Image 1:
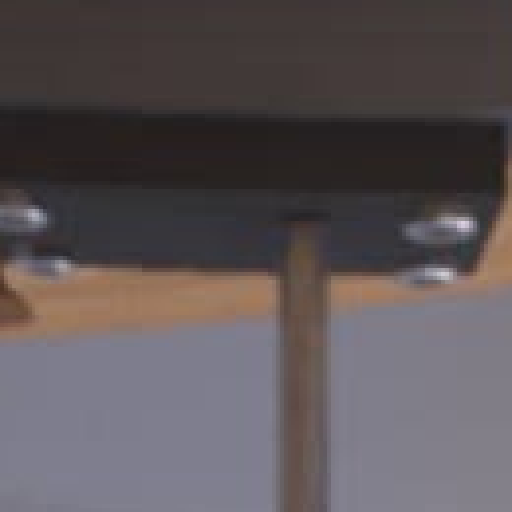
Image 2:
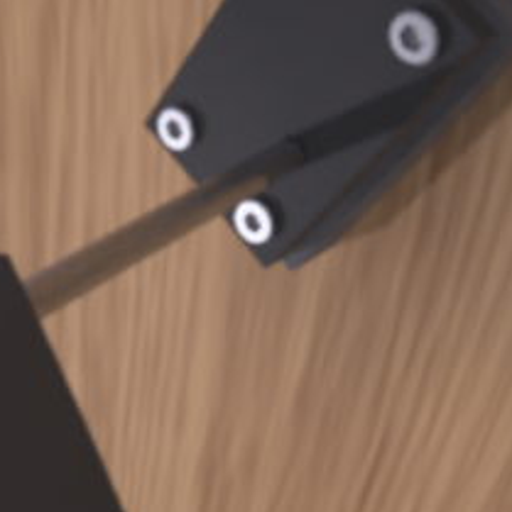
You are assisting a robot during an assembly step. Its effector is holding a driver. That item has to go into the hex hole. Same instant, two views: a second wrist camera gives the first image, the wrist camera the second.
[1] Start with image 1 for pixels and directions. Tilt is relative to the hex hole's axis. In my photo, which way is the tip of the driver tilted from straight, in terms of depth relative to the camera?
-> Away from the camera
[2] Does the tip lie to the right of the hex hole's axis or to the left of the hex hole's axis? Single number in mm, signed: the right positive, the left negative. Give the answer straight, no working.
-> 0
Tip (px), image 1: (303, 221)
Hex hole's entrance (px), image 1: (305, 219)
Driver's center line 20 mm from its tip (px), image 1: (303, 440)
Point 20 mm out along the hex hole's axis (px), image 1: (302, 440)
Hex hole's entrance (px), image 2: (292, 152)
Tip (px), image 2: (292, 153)
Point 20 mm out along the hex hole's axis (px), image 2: (201, 192)
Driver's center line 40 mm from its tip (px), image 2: (95, 264)
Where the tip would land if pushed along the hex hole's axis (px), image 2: (293, 152)
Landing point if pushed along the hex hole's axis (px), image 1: (304, 219)
